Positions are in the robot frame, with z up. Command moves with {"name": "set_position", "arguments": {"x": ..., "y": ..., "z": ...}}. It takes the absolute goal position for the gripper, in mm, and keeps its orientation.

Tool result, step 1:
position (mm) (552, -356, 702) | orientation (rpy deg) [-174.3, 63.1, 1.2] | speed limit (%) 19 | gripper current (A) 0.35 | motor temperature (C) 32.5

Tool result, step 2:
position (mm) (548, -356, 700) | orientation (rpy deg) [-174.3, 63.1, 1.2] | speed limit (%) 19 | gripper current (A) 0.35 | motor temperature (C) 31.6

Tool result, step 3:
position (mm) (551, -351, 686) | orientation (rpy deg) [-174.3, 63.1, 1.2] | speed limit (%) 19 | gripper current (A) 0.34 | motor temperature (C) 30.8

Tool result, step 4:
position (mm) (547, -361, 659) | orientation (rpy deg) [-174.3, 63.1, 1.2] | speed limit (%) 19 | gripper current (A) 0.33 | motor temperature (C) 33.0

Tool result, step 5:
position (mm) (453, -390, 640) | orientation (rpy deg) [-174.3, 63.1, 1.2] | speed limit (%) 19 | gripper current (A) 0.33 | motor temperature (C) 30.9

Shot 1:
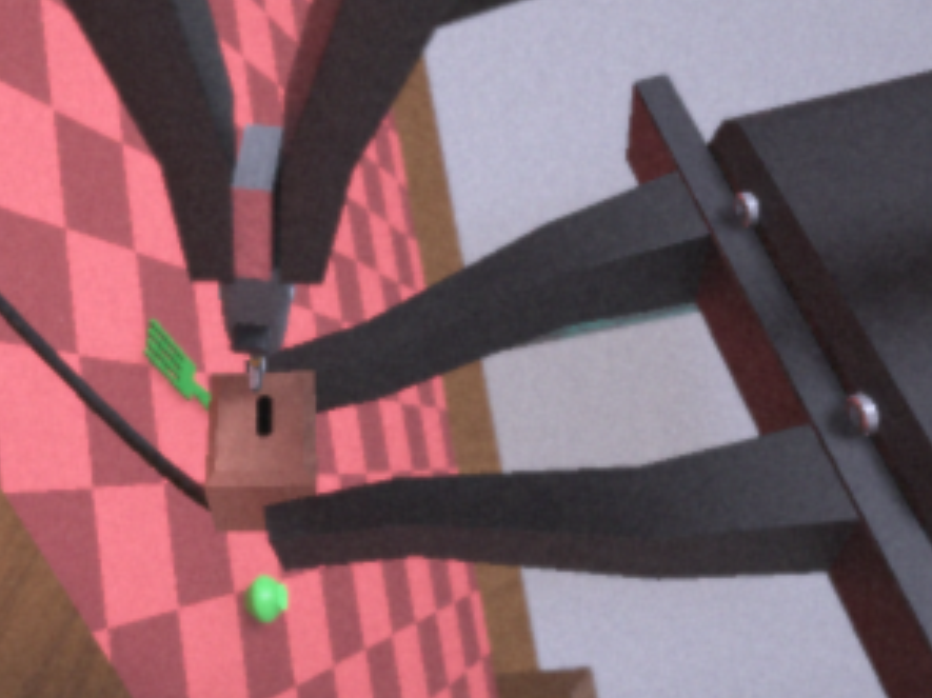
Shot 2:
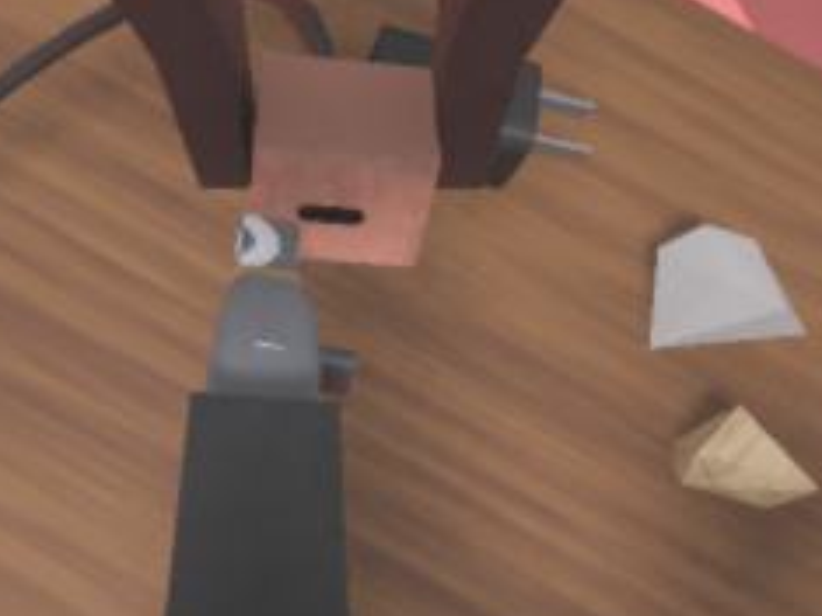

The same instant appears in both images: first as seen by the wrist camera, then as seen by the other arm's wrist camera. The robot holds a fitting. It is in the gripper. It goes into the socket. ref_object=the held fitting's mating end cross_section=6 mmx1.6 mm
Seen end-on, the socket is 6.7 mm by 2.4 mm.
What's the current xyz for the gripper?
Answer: (453, -390, 640)

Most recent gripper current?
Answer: 0.33 A

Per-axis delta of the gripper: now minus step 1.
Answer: (-99, -34, -62)
